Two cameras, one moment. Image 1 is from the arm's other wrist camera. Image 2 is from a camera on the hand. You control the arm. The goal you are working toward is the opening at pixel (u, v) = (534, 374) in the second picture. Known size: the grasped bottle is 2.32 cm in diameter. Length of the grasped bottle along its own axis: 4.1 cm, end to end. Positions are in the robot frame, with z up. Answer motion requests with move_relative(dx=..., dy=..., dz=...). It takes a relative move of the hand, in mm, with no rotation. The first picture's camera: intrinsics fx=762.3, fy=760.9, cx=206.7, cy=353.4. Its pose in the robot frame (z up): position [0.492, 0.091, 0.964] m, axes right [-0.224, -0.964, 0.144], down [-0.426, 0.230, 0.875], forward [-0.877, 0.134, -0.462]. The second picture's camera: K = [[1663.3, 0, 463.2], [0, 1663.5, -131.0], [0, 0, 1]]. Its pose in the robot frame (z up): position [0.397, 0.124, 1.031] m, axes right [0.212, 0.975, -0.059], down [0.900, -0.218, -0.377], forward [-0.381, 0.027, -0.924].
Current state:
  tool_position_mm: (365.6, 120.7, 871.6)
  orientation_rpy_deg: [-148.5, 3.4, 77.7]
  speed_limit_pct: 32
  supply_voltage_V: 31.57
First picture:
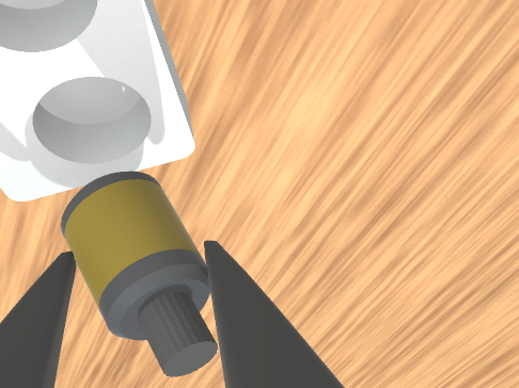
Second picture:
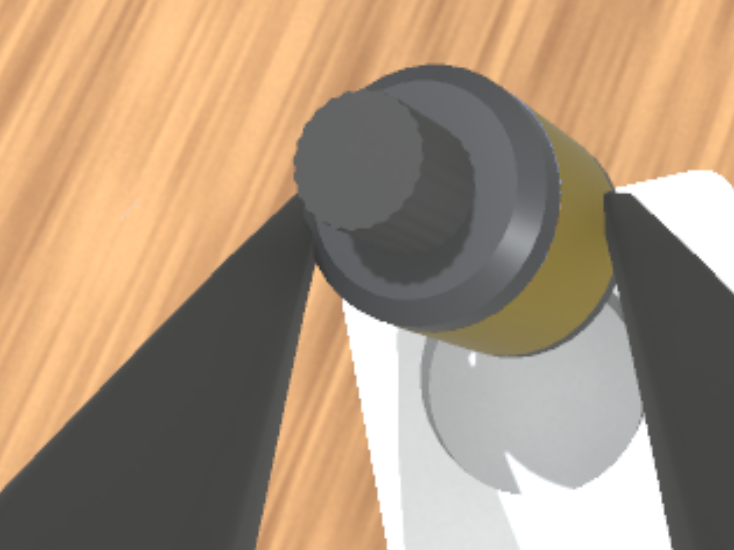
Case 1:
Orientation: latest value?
[-148.5, 3.4, 77.7]
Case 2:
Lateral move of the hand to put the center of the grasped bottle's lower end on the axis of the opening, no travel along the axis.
move_relative(dx=11.7, dy=-1.7, dz=0.0)
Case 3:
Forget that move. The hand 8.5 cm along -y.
move_relative(dx=0.0, dy=-85.0, dz=0.0)
